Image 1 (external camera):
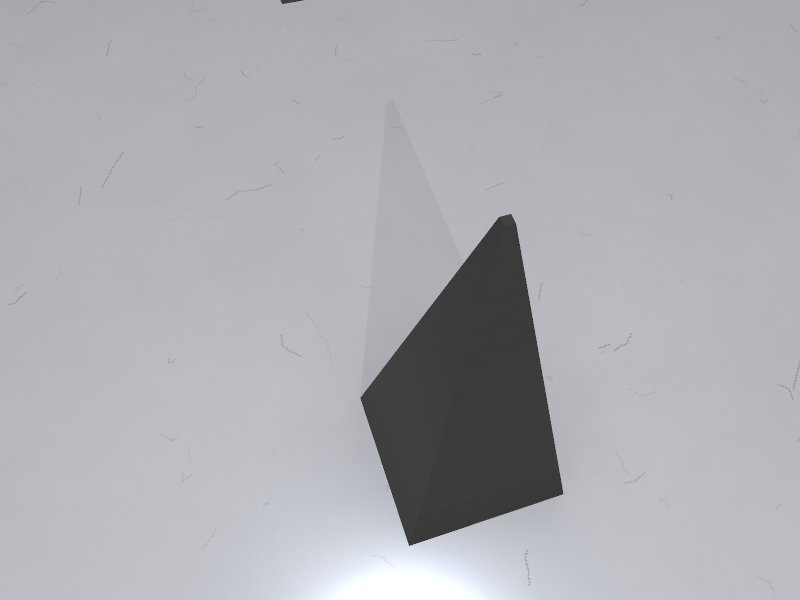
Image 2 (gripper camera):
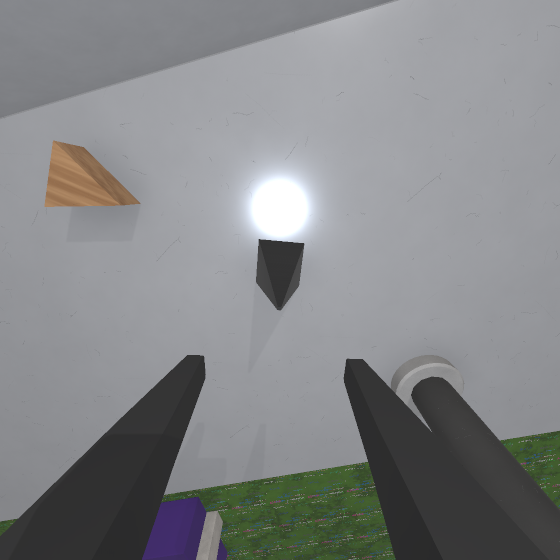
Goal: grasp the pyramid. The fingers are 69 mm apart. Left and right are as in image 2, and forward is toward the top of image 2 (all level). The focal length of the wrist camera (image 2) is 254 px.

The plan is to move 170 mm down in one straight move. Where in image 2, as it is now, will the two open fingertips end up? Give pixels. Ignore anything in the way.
[247, 266] and [308, 268]

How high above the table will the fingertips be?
14 mm

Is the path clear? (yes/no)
no

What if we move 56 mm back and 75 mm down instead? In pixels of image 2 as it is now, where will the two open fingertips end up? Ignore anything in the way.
[236, 362] and [317, 364]

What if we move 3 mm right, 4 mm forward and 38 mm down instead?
[226, 320] and [336, 323]
